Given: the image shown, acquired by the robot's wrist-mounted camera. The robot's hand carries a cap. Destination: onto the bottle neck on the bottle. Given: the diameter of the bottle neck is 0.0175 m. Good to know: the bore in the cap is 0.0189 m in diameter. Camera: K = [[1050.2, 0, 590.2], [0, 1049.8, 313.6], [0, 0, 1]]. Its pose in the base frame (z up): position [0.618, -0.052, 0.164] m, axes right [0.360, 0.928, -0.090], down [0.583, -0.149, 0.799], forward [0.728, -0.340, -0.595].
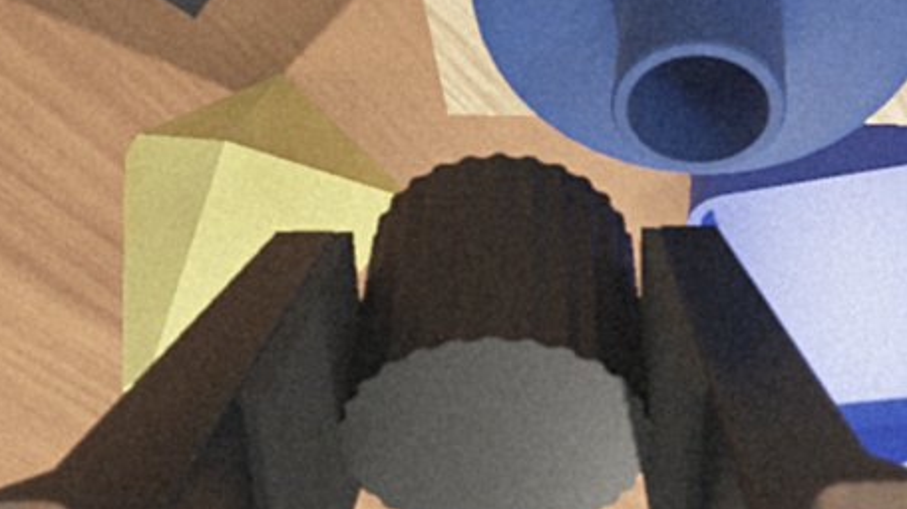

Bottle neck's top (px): (697, 111)
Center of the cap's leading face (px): (503, 260)
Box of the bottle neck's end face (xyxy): [610, 41, 786, 173]
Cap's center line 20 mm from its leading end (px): (498, 422)
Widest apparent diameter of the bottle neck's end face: 176 px
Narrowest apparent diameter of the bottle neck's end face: 131 px
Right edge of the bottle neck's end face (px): (784, 121)
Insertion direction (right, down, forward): [0.09, -0.80, 0.59]
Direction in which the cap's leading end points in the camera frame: [-0.04, -0.69, 0.72]
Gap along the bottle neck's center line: 17.1 mm
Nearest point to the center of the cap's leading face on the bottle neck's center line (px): (692, 241)
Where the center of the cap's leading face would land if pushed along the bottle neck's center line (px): (526, 135)

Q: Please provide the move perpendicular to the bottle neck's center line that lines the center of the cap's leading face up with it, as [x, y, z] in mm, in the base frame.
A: [2.0, 18.0, 0.0]

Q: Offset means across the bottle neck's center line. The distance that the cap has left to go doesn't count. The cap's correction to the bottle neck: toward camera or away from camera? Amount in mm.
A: Toward camera, 5.9 mm.

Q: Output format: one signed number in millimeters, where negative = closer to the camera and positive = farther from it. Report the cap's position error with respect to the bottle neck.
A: 5.9

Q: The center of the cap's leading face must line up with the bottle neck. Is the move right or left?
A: Right

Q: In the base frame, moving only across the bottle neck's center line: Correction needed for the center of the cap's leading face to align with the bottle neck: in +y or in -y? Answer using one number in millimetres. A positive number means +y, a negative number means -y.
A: 18.0

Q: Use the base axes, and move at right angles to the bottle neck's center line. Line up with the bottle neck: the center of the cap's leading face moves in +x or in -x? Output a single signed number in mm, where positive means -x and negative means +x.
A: -2.0

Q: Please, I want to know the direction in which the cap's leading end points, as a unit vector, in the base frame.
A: [0.11, -0.18, -0.98]

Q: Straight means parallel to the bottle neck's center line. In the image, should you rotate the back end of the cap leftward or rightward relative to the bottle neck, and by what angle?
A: Leftward, 7°

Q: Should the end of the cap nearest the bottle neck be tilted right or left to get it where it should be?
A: right

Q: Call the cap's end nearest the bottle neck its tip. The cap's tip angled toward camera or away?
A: away
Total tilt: 12°
